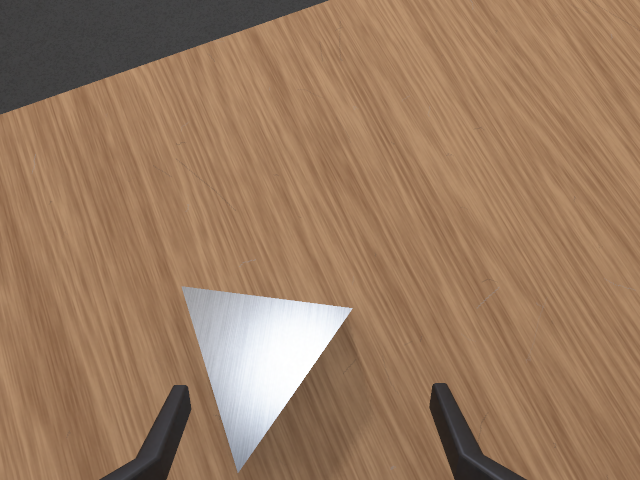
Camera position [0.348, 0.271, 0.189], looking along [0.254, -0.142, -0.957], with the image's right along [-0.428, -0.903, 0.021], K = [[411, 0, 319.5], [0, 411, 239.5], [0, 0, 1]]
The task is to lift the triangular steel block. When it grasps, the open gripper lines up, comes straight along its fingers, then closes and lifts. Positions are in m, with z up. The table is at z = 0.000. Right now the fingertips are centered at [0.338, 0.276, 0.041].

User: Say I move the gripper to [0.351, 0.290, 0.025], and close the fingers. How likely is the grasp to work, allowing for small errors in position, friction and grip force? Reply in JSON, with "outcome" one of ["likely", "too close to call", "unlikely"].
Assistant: {"outcome": "unlikely"}
